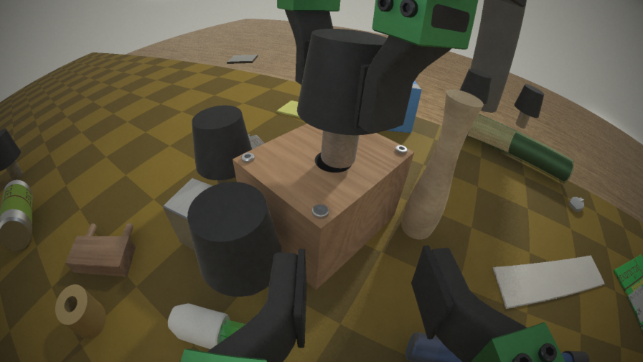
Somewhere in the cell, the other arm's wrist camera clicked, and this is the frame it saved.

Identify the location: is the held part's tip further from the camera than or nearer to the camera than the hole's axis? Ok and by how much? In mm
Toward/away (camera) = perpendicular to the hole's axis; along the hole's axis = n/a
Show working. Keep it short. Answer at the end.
Tip at (337, 158), hole at (333, 160)
Gap along the axis ≈ 3.6 mm
Pushed straight in, it lands at (337, 164)
Its miss has a component of 3.2 px nearer to the camera
Scale that way ≈ 1.26 px/mm
Offset = 3.2 / 1.26 = 2.5 mm
So: 2.5 mm nearer
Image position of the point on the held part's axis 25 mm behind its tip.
(344, 109)
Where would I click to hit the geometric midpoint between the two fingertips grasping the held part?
(342, 102)
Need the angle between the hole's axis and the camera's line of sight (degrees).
54
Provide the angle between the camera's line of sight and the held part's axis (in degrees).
55
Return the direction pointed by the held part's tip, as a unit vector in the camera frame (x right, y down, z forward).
[-0.06, 0.76, 0.64]
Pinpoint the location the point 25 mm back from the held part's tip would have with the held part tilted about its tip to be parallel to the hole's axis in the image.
(342, 109)
